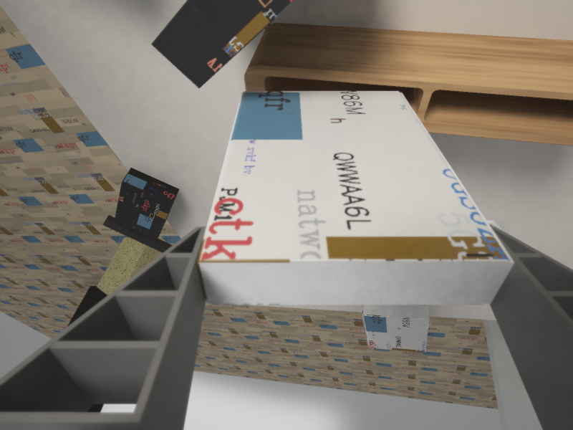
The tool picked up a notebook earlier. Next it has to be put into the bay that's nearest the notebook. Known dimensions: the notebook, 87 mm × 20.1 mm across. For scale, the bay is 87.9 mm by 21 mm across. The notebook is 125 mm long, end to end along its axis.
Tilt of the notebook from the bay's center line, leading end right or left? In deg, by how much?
9° left

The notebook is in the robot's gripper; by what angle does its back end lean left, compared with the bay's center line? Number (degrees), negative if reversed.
-9

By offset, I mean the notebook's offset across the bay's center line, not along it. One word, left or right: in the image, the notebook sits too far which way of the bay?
left

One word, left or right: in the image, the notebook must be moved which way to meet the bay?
right

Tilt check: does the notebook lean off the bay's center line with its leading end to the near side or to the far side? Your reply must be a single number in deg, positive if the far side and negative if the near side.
13

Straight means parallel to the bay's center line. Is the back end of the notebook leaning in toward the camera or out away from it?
toward

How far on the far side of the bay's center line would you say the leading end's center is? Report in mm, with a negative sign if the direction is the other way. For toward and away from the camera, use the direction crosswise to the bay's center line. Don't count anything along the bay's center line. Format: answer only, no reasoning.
1.1

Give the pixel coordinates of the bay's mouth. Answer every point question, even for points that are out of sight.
(340, 98)

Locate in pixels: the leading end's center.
(320, 108)

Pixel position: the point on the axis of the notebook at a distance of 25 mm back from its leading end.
(323, 128)

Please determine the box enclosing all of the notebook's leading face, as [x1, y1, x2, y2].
[240, 90, 402, 125]

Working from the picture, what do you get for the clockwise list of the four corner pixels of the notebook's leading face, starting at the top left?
(240, 90), (402, 90), (395, 125), (243, 125)

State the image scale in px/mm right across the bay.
1.8

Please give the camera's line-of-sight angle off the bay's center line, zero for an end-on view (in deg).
33

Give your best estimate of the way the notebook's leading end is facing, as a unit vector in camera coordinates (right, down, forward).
[0.00, -0.63, 0.77]

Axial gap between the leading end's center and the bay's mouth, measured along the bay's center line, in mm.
10.6 mm

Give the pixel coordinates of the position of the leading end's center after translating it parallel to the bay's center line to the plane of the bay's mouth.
(322, 97)

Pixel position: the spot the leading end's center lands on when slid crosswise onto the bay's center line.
(338, 109)

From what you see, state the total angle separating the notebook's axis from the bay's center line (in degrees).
16
